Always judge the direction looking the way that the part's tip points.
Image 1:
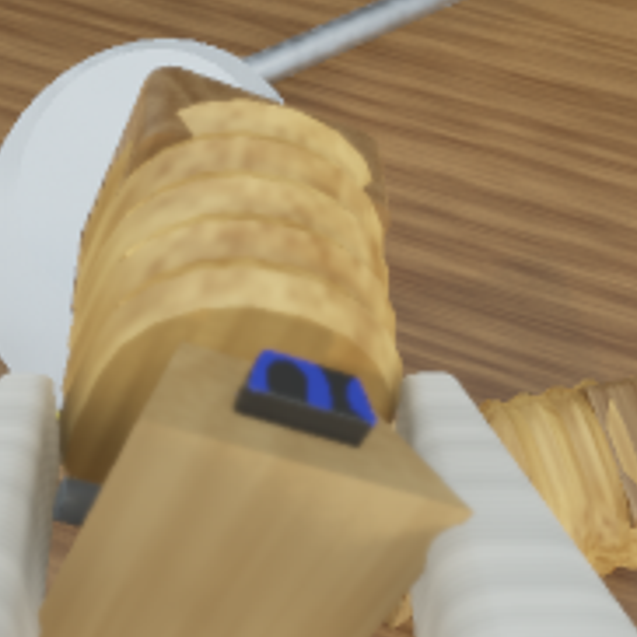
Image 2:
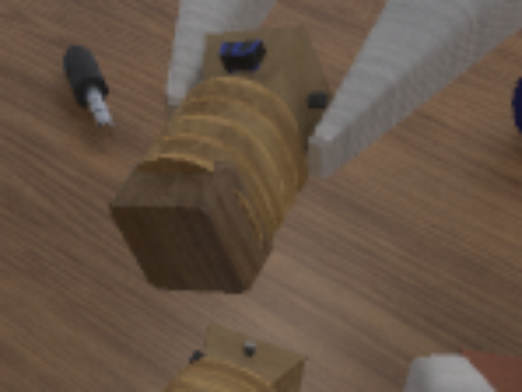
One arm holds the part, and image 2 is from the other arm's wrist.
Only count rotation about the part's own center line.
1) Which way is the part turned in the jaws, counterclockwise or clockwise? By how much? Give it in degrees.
clockwise, 22°
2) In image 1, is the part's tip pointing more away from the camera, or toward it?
away
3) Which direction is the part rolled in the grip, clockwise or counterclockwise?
clockwise
